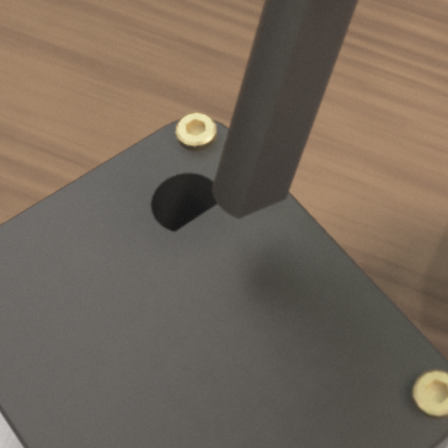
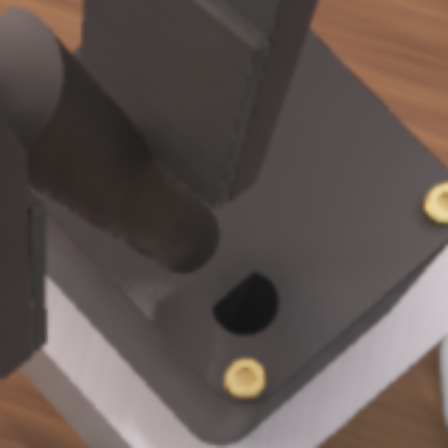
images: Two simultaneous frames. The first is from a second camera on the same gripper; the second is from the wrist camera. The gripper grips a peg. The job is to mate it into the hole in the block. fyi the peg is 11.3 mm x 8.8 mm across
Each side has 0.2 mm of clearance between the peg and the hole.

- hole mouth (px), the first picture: (186, 202)
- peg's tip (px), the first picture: (249, 194)
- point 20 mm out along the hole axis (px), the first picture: (171, 130)
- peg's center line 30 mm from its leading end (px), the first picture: (302, 32)
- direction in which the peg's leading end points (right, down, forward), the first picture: [-0.29, 0.68, 0.67]
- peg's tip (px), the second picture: (184, 237)
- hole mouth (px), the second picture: (245, 303)
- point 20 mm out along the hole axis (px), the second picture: (263, 258)
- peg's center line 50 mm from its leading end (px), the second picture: (105, 171)
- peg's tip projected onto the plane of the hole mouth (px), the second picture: (178, 269)
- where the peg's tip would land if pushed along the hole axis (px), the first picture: (254, 239)
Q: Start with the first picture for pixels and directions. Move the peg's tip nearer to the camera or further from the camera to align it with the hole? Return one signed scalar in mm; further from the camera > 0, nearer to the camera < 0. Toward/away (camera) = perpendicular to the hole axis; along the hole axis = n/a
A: 8.9
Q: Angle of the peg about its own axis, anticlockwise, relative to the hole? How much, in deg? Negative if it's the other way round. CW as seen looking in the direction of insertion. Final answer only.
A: 0
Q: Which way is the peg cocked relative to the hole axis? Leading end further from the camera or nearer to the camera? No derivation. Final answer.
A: nearer
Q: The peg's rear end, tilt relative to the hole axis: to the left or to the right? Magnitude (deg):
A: right, 18 deg
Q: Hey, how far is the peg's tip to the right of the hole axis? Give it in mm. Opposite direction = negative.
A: 9.9
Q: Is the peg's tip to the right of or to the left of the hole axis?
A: right
